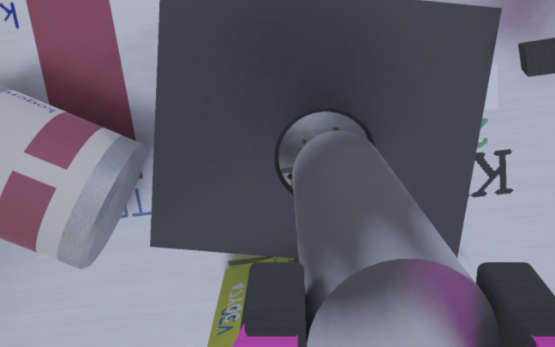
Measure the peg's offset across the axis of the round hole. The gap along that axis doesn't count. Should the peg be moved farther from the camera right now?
No
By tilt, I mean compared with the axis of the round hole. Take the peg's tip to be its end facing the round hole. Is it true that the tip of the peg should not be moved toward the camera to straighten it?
No
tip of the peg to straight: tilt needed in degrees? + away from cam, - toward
-3°
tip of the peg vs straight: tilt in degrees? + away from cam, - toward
+3°
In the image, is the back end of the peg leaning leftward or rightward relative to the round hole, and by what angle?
Rightward, 2°
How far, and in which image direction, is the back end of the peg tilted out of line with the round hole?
2° to the right
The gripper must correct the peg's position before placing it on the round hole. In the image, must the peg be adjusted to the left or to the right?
To the left
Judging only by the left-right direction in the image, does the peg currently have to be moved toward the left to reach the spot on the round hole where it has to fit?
Yes
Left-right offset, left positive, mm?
-3.1 mm
